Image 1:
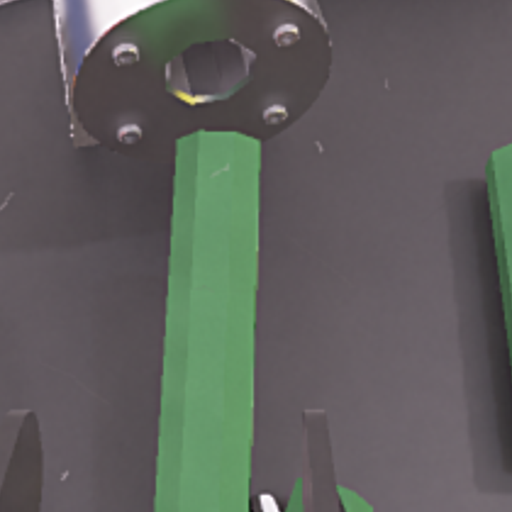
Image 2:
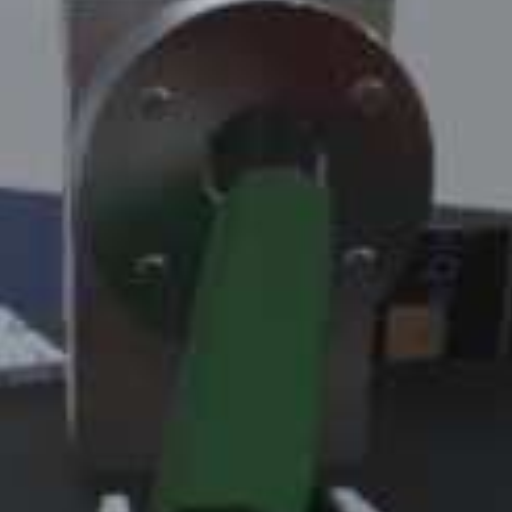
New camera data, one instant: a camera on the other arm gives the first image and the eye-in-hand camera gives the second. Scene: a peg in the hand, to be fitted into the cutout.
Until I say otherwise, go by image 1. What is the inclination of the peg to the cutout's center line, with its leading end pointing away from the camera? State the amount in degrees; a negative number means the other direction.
-14

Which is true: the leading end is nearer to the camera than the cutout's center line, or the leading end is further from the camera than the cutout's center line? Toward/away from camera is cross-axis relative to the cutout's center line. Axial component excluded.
Further

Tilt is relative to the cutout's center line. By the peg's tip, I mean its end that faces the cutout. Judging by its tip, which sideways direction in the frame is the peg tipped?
Right

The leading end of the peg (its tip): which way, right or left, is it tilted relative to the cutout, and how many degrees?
Right, 16°

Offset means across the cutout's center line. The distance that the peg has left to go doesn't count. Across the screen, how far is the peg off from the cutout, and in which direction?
2.1 mm to the left

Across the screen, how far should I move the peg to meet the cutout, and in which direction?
2.1 mm to the right

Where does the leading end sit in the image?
(219, 146)

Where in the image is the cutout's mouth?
(210, 72)

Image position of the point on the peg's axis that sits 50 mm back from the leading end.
(209, 370)

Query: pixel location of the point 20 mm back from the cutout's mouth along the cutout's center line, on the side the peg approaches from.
(228, 141)

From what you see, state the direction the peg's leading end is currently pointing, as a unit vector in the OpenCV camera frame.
[0.04, -0.94, 0.33]

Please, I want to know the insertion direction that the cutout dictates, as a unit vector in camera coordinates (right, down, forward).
[-0.20, -0.80, 0.56]

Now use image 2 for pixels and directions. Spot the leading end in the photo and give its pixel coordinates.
(275, 220)

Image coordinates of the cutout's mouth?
(265, 161)

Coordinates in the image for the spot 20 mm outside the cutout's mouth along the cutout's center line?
(286, 179)

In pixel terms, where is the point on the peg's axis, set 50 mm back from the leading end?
(250, 388)

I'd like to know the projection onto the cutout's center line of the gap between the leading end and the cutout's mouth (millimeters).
15.7 mm

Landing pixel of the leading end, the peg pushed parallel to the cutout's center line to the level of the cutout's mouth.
(259, 204)

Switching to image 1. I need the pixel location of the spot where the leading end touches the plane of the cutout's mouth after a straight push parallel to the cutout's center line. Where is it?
(206, 93)
